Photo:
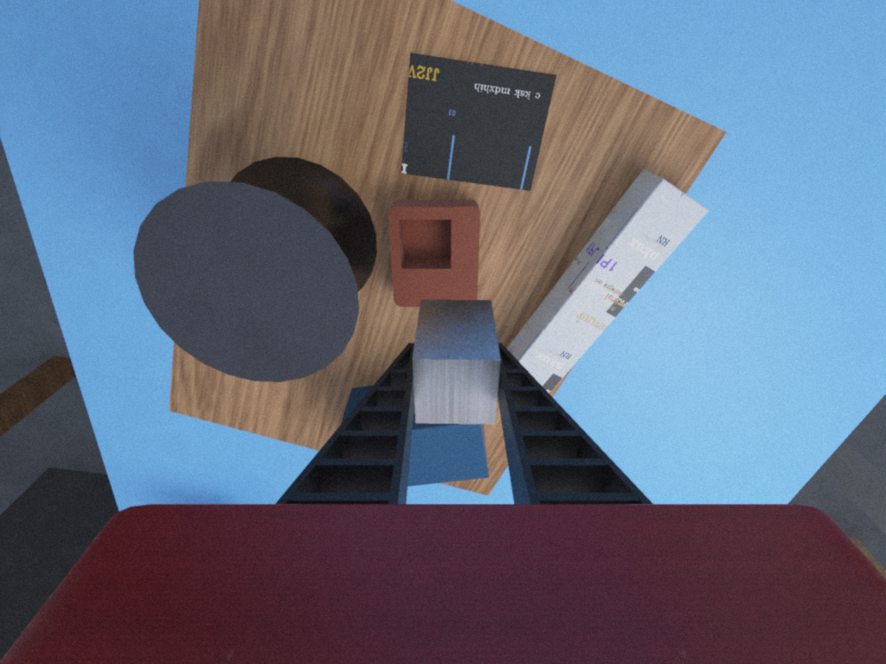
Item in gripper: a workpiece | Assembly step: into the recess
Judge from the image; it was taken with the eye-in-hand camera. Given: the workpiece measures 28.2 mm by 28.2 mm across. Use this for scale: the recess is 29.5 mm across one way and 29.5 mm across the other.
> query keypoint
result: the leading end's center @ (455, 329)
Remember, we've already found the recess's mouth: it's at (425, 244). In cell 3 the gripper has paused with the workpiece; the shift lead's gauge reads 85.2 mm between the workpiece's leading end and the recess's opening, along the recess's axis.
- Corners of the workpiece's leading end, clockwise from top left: (420, 299), (491, 300), (487, 357), (422, 356)
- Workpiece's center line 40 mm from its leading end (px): (455, 392)
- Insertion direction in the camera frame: [0.01, -0.51, 0.86]
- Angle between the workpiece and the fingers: 4°
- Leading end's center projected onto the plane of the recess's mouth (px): (452, 256)
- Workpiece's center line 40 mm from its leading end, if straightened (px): (457, 389)
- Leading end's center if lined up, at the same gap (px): (416, 315)
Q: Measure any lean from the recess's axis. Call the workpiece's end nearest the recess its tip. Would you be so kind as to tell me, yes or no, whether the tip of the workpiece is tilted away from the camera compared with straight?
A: No
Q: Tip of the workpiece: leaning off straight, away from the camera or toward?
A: Toward
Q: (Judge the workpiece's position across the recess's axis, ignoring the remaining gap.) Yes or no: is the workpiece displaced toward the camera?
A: No
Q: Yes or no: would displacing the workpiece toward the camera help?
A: Yes
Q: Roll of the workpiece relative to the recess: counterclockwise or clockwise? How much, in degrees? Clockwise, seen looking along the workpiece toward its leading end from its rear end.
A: 0°
